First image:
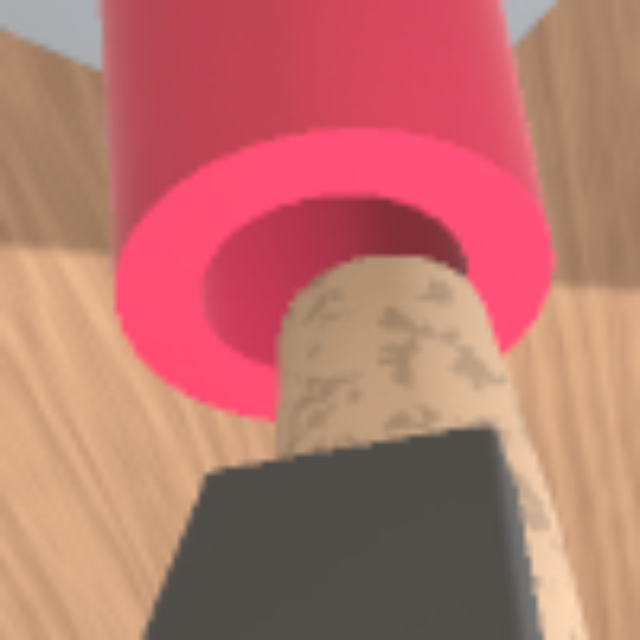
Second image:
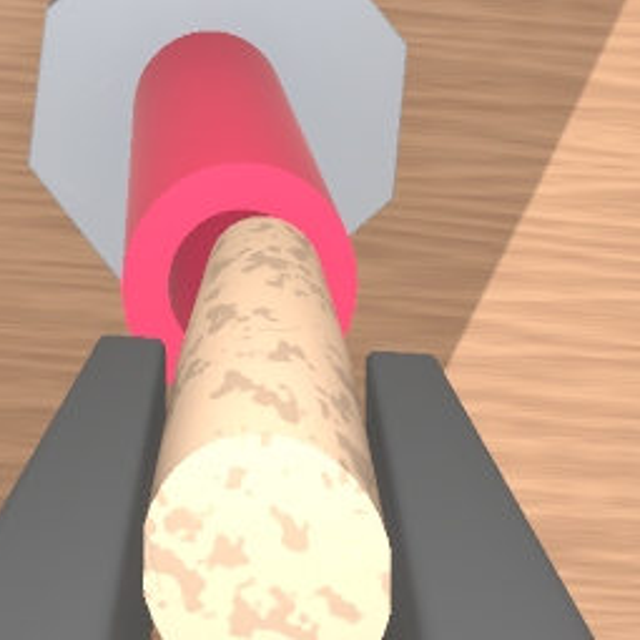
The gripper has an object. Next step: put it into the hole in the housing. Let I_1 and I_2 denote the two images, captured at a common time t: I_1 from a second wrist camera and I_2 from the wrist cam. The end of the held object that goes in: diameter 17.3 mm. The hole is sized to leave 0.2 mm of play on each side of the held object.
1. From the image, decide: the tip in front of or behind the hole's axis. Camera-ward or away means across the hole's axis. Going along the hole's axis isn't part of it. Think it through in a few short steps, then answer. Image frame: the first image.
The first image: tip at (383, 335), hole at (335, 288)
The second image: tip at (264, 276), hole at (240, 283)
Let g be the gap along the axis, d the offset away from the first image's camera, and s the offset to the right in the first image
s ≈ 2.8 mm
In the first image it looks 3.4 mm out along the axis: 0.76 g + 0.65 d - 0.01 s = 3.4
In the second image it looks 3.0 mm across the axis (right is positive): 0.93 d + 0.36 s = 3.0
Solving: g = 2.7 mm, d = 2.1 mm
Answer: Behind

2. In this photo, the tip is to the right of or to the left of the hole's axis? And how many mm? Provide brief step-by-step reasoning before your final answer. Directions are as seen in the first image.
Tip at (383, 335), hole at (335, 288)
Gap along the axis ≈ 2.7 mm
Pushed straight in, it lands at (379, 304)
Its miss has a component of 41.8 px to the right
Scale that way ≈ 15.15 px/mm
Offset = 41.8 / 15.15 = 2.8 mm
Answer: Right, 2.8 mm

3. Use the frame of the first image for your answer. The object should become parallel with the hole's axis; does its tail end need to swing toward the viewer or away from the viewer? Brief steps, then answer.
If it were straight, the object would be seen about 51° from end-on
It's seen about 43° from end-on
Its tail end leans 51 - 43 = 8° toward the viewer, so its tip points away from the viewer
Answer: Away
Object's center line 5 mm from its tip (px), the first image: (391, 387)
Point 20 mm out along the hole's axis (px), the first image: (367, 539)
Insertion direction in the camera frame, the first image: [-0.10, -0.82, 0.56]
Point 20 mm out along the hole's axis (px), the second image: (262, 405)
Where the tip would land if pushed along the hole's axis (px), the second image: (261, 263)

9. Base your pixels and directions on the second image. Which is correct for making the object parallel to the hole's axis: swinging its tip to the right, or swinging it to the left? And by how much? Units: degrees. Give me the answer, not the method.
Left, 7 degrees

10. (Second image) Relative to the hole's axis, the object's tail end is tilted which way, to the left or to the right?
Left
